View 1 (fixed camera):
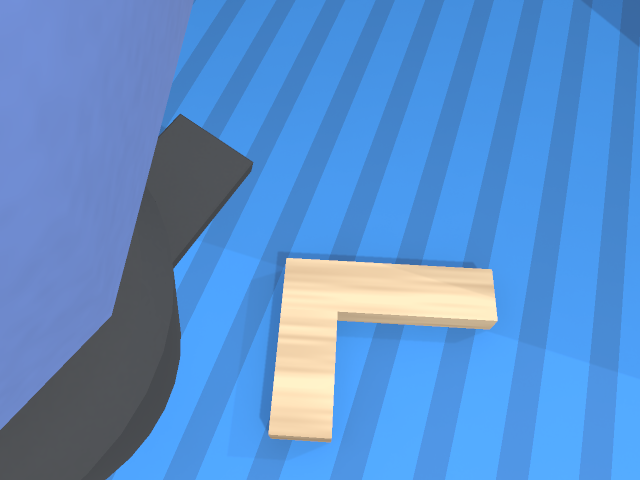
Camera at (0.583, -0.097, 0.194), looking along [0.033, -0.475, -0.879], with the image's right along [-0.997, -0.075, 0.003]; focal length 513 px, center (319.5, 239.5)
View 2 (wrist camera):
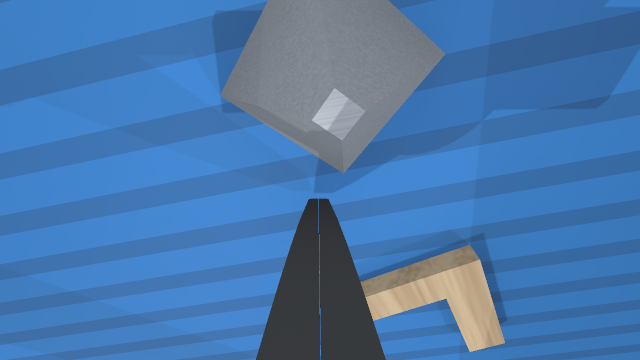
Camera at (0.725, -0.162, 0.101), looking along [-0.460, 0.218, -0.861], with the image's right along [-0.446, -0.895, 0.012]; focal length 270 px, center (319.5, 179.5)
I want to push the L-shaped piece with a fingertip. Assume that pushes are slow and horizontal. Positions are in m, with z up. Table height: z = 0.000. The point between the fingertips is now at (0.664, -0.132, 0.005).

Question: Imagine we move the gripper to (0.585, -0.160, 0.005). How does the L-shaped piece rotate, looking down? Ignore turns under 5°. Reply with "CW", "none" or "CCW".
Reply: none
